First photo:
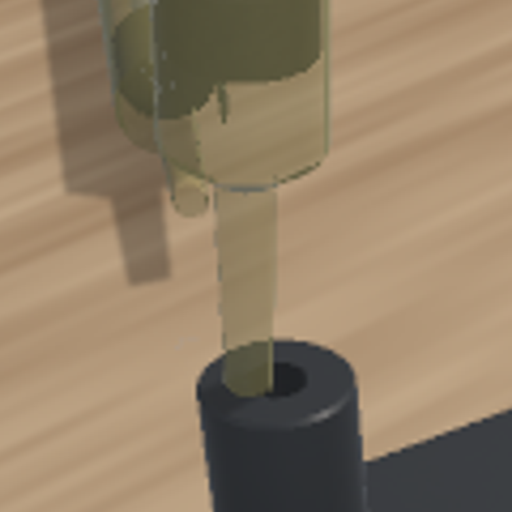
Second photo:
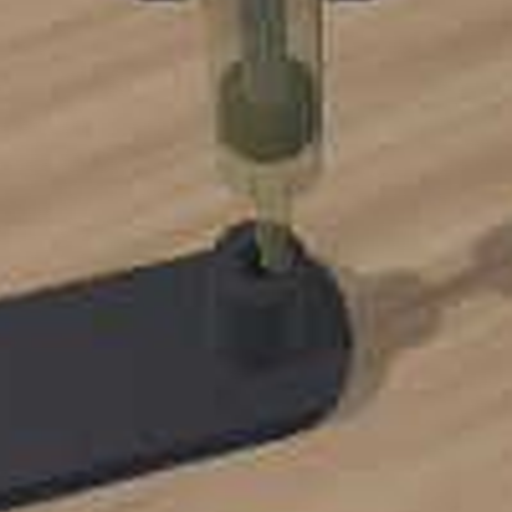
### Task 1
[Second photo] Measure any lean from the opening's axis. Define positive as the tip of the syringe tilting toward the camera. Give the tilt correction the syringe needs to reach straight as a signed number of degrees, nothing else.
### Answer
-4

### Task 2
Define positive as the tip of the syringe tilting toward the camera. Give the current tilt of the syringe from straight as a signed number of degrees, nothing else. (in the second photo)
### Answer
4

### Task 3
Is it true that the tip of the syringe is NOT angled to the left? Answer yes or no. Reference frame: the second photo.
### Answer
yes

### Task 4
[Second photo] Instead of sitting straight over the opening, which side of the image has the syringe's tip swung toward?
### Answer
Right

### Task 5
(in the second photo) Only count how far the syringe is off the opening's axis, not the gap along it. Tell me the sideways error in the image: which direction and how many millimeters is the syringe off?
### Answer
Right, 2 mm

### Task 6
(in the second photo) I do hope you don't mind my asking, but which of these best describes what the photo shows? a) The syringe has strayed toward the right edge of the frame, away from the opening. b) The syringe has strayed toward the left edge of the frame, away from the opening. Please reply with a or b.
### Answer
a
